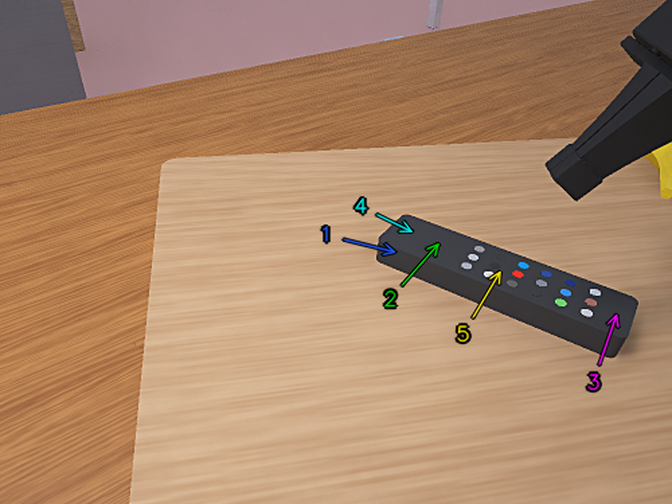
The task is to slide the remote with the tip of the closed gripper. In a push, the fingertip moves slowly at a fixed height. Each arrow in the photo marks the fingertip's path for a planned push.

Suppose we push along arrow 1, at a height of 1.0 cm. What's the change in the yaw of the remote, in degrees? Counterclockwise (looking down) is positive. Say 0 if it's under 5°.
0
